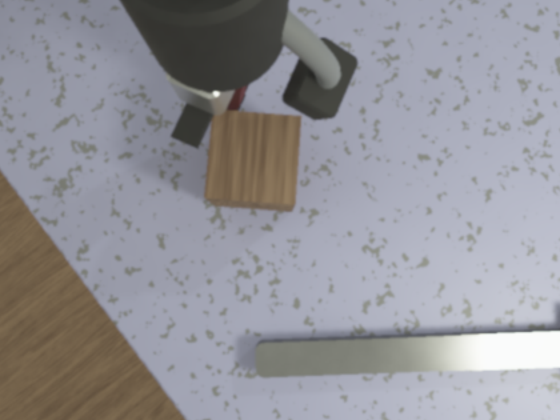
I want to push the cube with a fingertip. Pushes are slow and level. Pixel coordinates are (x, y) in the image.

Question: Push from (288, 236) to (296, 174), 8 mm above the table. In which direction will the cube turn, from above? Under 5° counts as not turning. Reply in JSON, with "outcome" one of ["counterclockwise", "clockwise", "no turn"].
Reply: {"outcome": "counterclockwise"}

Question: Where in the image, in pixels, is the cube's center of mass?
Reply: (255, 164)

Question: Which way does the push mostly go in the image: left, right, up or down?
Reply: up
